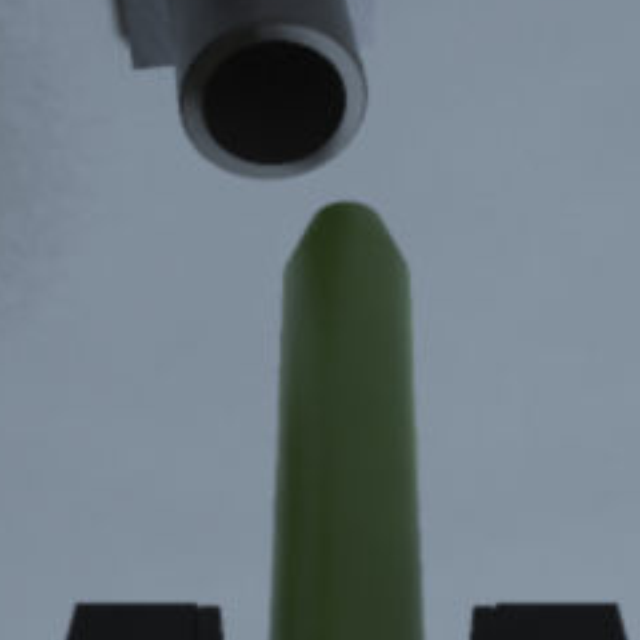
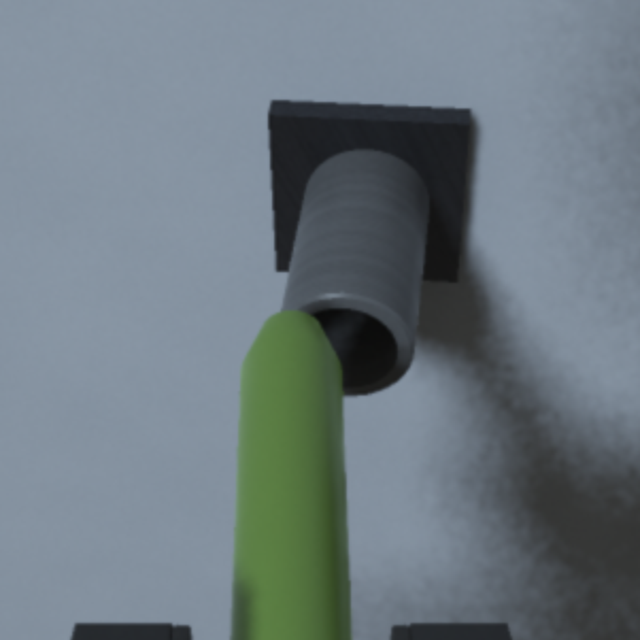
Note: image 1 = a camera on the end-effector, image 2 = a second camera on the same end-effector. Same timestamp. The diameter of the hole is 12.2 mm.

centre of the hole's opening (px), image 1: [274, 104]
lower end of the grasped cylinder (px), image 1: [346, 231]
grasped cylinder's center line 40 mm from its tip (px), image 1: [346, 613]
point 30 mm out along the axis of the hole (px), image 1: [317, 339]
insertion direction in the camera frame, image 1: [-0.13, -0.69, 0.72]
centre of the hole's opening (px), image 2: [344, 348]
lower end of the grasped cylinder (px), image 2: [291, 334]
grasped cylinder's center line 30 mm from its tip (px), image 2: [291, 549]
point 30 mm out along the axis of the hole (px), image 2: [312, 555]
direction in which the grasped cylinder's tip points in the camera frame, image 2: [0.00, -0.72, 0.69]
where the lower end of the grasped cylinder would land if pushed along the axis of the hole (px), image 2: [300, 289]
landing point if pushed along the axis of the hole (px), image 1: [335, 181]
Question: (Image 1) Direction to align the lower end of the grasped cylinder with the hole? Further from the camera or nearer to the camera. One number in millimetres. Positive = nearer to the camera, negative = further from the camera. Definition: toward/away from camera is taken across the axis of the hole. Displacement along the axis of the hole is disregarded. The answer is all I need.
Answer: 8.9
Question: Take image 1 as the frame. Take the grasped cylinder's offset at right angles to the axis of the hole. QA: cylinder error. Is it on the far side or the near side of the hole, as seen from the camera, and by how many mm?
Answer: Far side, 8.9 mm
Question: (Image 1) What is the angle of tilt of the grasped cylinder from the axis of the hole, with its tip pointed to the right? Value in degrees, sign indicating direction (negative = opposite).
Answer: 8
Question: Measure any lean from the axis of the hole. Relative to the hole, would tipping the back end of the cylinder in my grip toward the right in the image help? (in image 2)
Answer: No
